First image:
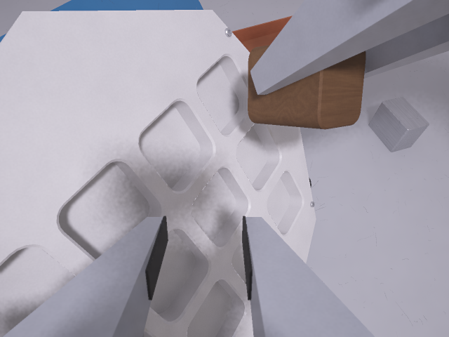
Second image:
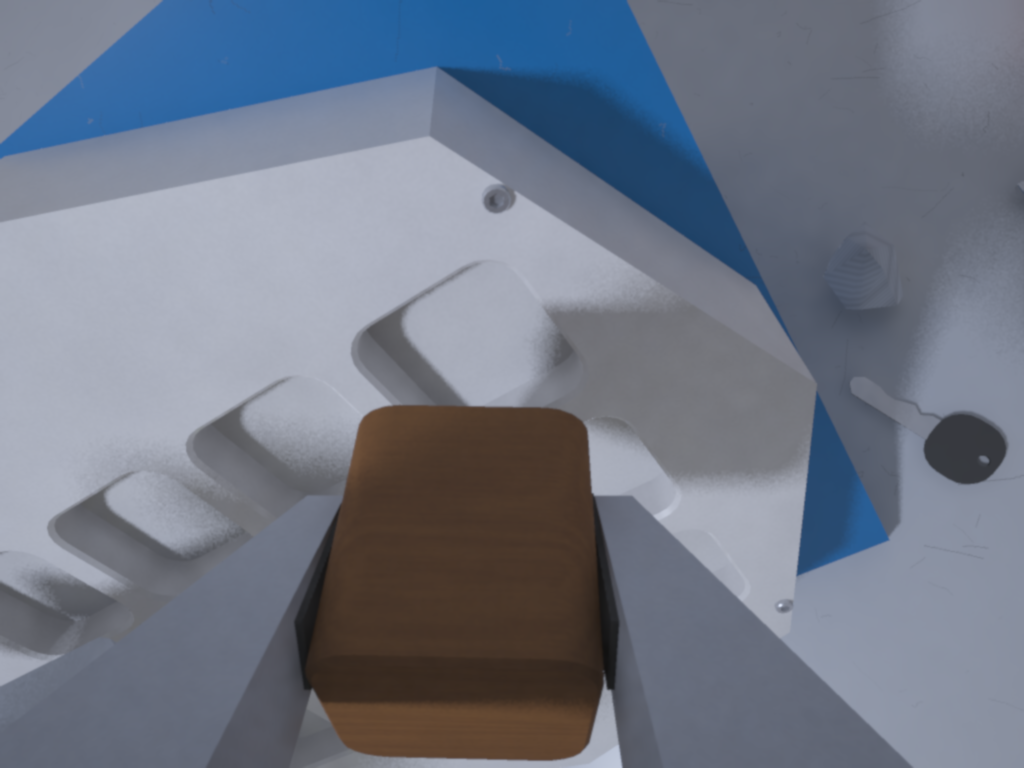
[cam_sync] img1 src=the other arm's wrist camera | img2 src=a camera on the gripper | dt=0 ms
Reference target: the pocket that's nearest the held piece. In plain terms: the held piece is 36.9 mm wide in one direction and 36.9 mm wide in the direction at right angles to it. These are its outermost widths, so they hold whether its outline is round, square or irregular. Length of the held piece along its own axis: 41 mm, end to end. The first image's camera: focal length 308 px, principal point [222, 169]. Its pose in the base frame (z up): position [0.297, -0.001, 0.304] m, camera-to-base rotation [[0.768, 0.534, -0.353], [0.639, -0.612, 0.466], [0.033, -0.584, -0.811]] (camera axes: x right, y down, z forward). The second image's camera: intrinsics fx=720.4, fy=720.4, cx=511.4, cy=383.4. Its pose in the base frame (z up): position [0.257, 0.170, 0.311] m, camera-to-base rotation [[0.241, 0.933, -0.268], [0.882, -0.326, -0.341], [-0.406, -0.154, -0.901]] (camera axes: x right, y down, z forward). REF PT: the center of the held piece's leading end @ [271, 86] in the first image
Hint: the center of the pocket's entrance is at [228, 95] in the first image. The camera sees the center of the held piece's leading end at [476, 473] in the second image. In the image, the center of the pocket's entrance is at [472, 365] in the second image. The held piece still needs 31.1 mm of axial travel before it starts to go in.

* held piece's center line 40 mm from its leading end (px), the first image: [343, 84]
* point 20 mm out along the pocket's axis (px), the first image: [254, 89]
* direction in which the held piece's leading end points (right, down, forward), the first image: [-0.66, -0.17, 0.73]
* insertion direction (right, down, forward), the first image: [-0.71, -0.02, 0.71]
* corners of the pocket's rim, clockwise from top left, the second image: [340, 346], [498, 250], [596, 382], [451, 457]
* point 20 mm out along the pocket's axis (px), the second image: [473, 430]
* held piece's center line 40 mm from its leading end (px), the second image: [459, 714]
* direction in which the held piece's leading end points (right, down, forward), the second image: [0.02, -0.73, 0.68]
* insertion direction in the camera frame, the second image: [-0.05, -0.62, 0.78]
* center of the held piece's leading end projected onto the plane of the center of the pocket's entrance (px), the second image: [474, 365]
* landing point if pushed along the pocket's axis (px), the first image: [228, 95]
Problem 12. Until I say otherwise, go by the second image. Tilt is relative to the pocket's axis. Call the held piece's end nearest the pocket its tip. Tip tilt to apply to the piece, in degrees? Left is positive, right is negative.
+4°
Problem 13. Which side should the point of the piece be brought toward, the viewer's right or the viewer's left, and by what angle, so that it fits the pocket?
The viewer's left, 4°
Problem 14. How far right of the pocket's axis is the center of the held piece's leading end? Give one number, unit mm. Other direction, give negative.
0.3
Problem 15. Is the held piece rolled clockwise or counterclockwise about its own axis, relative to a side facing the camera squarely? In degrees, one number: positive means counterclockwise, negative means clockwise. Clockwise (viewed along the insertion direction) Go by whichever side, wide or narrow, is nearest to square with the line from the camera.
4
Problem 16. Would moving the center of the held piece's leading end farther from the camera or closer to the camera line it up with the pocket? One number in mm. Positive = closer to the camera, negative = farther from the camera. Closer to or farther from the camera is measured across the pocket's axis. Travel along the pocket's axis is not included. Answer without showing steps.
0.0
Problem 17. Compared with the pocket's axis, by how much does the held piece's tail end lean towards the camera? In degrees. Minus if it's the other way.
-9
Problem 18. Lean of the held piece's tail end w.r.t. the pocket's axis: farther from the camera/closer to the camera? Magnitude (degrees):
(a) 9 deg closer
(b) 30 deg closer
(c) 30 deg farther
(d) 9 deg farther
d
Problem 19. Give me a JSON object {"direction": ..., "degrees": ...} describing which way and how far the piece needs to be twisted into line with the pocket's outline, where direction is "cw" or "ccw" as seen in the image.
{"direction": "ccw", "degrees": 33}
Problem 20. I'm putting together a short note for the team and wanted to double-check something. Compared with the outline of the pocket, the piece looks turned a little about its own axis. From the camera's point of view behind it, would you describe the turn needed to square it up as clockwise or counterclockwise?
Counterclockwise
